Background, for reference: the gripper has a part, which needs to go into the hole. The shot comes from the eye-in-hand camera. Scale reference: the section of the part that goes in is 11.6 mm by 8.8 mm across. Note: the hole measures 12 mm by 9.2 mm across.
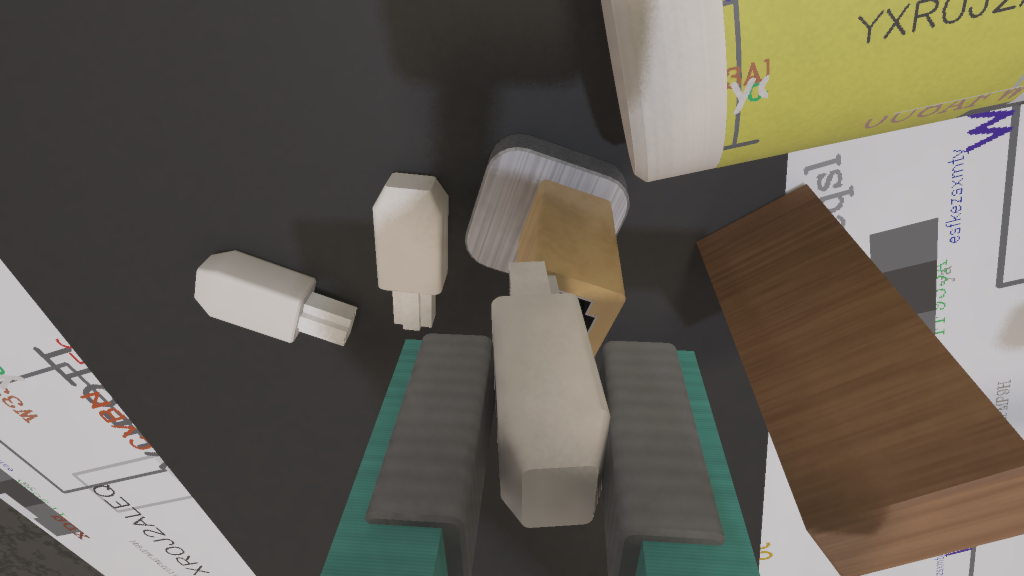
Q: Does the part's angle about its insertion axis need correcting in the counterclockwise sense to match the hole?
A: No.
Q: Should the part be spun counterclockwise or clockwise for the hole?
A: Clockwise
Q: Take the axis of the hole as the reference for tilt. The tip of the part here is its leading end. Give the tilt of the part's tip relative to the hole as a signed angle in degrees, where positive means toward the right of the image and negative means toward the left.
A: -8°
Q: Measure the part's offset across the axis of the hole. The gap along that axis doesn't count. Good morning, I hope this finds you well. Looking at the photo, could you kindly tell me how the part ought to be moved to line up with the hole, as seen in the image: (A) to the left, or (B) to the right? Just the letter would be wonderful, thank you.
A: B
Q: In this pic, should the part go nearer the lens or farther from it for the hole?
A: Farther
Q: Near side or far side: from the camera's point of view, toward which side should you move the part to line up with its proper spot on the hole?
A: Far side
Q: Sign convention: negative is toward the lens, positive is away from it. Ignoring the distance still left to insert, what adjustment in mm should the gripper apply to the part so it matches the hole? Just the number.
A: 9
